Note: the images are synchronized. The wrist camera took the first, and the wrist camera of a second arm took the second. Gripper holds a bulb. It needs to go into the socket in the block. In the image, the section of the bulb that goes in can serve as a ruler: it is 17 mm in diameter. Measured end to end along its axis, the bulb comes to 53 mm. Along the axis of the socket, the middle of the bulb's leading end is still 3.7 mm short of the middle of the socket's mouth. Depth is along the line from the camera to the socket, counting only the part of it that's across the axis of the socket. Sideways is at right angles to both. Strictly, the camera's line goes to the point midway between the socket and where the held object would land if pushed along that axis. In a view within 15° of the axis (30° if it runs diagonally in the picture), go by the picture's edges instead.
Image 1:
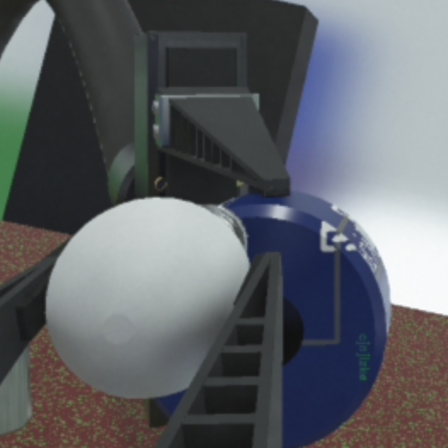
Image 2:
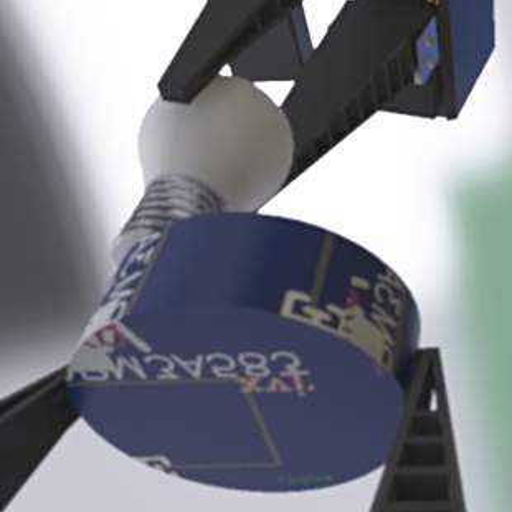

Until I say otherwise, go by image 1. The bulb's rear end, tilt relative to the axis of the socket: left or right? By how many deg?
right, 1°
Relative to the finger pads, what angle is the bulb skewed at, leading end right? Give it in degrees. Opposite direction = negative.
-2
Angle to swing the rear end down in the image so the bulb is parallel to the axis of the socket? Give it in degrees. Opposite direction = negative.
-1
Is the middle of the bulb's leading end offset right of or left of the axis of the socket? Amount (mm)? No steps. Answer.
left, 11 mm
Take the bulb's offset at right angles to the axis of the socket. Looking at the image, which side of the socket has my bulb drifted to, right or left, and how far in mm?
Left, 11 mm
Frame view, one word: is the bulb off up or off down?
up
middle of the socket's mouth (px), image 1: (263, 331)
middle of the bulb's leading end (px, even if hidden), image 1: (209, 241)
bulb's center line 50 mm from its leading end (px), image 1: (125, 321)
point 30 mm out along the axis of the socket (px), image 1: (229, 385)
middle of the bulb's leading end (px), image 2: (155, 264)
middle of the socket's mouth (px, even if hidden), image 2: (274, 313)
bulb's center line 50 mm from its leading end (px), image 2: (234, 113)
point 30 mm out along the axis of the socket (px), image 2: (305, 209)
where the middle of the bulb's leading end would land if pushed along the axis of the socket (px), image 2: (148, 279)
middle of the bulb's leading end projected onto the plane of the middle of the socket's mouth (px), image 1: (214, 237)
